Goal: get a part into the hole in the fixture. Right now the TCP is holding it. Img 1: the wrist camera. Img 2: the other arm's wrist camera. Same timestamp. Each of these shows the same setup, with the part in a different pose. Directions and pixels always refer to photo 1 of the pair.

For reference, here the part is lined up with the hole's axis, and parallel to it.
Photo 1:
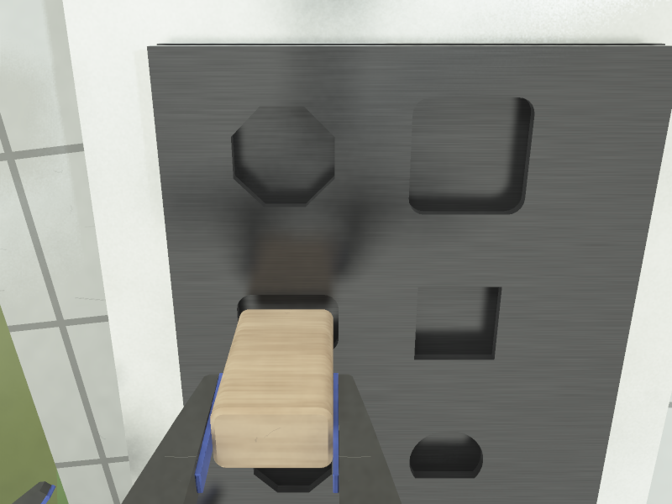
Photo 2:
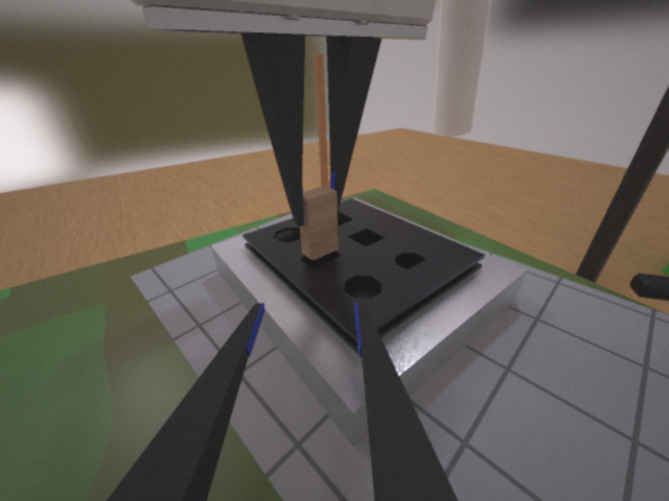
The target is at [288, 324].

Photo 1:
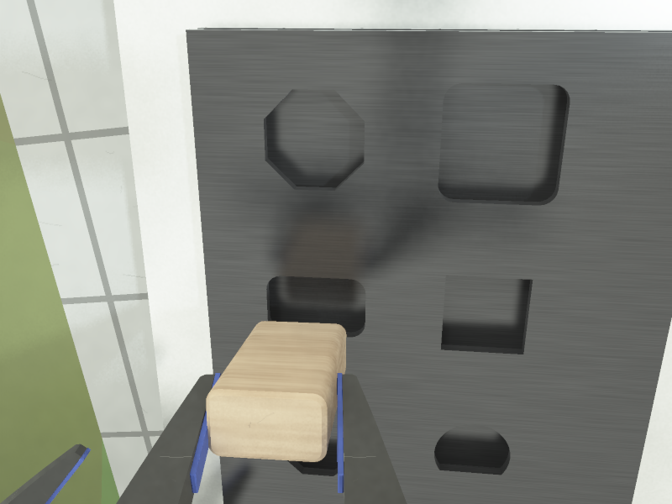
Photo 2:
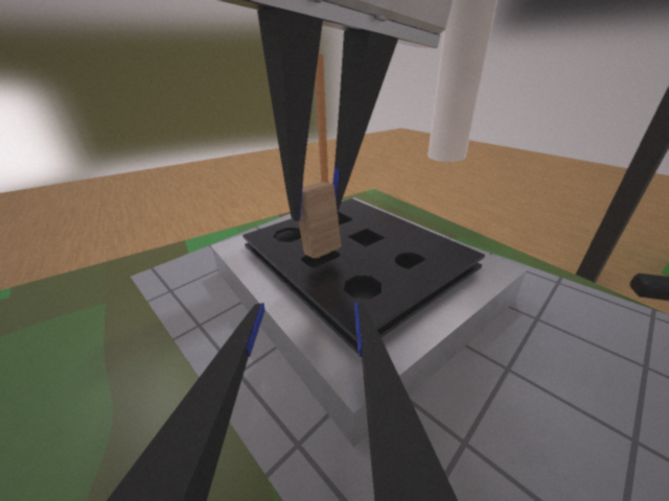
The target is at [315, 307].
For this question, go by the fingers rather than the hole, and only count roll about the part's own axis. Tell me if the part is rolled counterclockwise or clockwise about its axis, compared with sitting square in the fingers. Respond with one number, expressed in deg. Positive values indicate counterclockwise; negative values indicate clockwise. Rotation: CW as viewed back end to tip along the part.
0
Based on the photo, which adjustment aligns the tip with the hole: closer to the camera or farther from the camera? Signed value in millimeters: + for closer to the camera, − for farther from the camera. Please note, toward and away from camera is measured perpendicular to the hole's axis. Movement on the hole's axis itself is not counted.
6.9
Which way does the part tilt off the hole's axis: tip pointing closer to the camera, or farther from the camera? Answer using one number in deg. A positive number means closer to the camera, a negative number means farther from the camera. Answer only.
-9
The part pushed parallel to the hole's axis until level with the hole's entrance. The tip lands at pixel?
[306, 330]
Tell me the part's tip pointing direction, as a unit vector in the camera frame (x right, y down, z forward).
[0.11, -0.22, 0.97]

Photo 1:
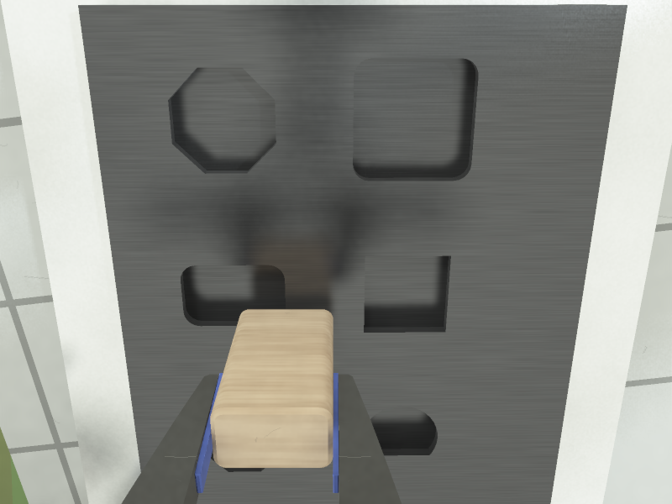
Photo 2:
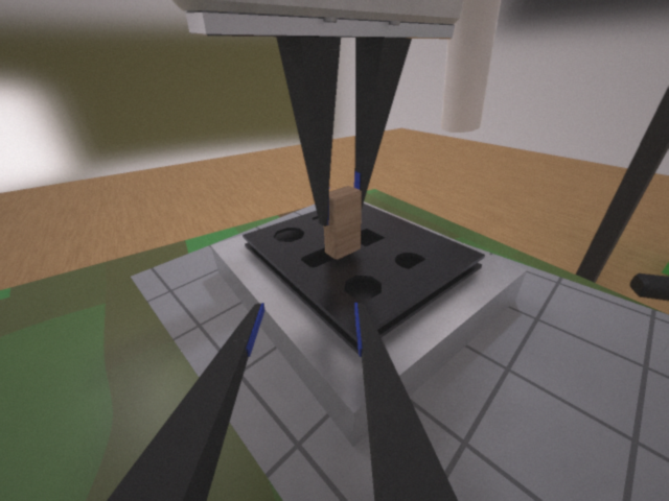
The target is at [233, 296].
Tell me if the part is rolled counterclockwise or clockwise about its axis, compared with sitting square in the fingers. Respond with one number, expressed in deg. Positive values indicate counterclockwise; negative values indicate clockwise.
0
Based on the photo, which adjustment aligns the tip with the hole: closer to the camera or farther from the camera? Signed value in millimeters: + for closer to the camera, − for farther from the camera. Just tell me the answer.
4.9
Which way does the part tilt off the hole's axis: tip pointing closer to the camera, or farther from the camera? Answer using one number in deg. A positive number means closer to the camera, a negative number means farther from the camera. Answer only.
0
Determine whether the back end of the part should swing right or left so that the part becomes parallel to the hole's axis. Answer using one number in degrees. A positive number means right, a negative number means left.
1
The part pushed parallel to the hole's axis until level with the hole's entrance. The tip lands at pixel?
[287, 325]
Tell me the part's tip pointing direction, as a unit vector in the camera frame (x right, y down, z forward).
[0.00, -0.37, 0.93]

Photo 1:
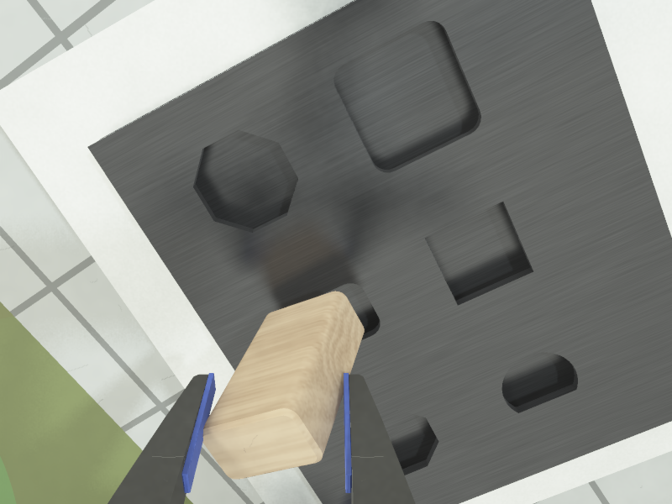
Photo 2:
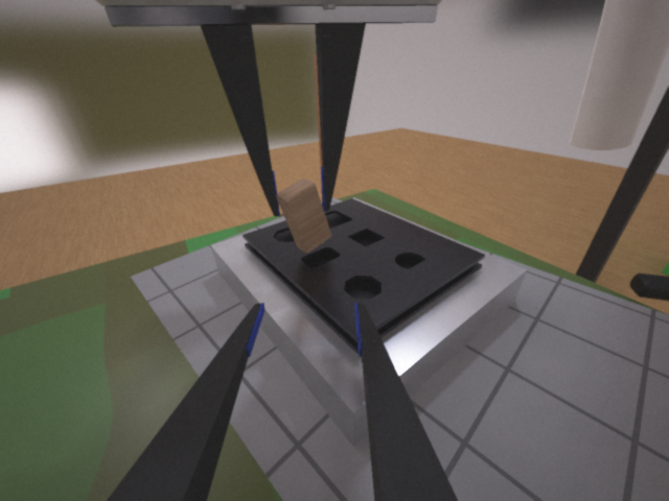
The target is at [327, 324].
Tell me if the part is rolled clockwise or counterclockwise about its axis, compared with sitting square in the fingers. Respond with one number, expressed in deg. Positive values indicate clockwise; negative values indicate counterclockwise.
-28
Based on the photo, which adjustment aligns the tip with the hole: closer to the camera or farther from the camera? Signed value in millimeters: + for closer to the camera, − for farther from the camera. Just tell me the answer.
-5.0
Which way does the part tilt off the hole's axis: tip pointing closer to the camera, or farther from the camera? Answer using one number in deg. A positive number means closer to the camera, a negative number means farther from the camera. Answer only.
8
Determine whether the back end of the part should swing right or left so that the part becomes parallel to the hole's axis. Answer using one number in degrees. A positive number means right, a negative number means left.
13
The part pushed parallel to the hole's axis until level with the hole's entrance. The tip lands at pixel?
[316, 305]
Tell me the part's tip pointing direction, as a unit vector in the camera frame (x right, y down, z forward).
[0.23, -0.48, 0.85]

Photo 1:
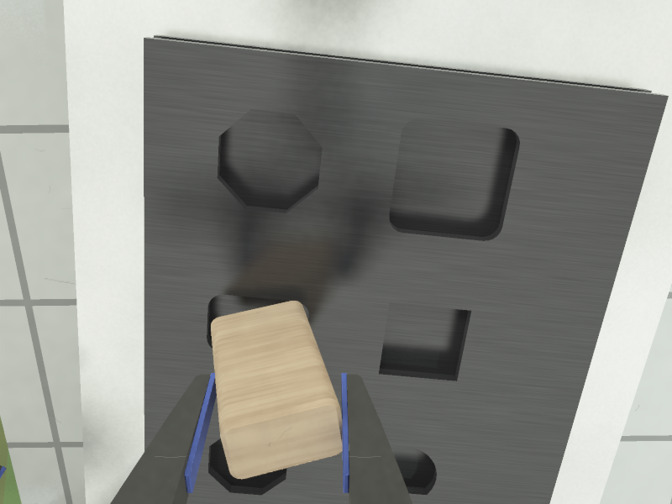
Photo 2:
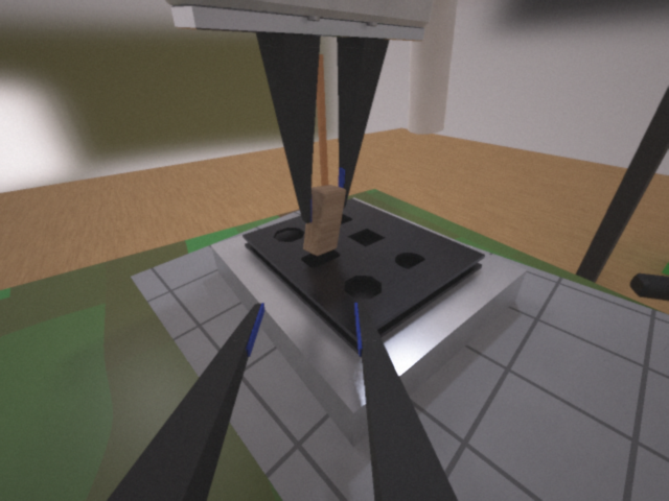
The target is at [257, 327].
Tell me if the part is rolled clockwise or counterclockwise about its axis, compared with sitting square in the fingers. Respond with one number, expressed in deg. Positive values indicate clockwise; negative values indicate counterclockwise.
-8
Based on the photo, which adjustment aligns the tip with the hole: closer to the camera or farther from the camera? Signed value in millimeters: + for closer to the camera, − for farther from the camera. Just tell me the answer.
-1.7
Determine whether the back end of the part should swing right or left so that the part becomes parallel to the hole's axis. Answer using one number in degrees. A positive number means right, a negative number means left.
-12
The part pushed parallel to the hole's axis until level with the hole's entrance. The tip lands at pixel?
[262, 321]
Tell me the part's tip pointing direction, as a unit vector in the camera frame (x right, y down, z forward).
[-0.21, -0.39, 0.90]
